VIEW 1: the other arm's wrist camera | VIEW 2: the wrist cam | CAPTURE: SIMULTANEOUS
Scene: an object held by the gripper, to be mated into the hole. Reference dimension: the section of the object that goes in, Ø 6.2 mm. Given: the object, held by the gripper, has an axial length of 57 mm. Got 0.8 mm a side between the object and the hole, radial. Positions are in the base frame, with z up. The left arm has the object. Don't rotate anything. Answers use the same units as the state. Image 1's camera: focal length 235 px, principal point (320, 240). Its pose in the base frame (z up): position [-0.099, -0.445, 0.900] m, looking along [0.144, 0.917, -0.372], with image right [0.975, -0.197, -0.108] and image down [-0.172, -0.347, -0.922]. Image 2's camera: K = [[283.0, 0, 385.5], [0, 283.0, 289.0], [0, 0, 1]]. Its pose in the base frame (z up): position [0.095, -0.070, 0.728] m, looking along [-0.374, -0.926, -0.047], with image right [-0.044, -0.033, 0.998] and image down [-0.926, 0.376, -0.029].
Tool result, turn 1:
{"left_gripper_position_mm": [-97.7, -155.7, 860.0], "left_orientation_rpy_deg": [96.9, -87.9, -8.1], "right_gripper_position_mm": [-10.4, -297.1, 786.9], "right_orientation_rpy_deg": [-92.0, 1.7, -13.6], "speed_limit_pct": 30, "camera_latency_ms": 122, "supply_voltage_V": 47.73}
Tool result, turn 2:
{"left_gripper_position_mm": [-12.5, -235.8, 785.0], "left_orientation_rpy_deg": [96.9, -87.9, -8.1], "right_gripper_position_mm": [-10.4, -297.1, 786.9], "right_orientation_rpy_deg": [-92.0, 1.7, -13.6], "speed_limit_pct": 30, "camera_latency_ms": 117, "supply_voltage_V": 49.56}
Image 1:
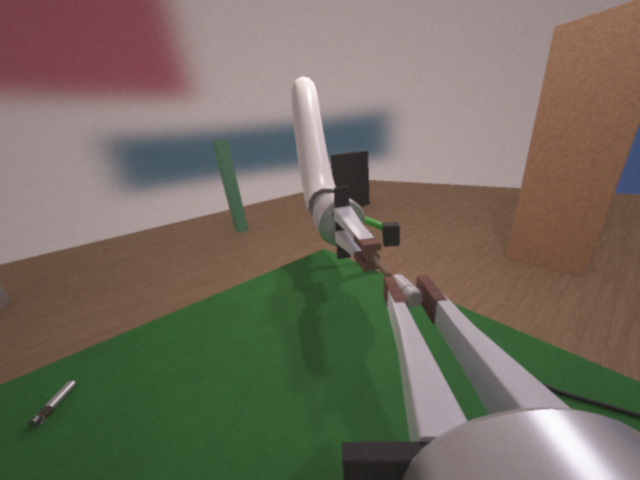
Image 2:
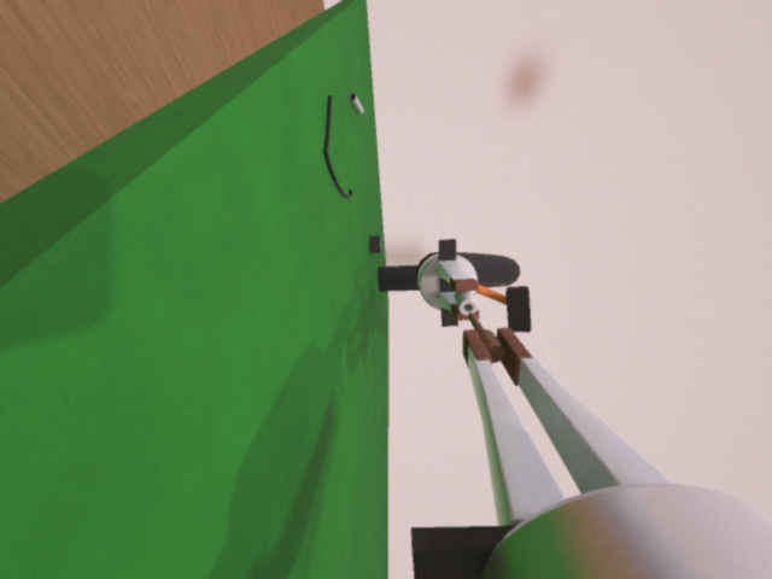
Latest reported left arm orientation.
[96.9, -87.9, -8.1]

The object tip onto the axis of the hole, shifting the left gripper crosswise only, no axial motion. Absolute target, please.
[-11.1, -235.8, 785.0]
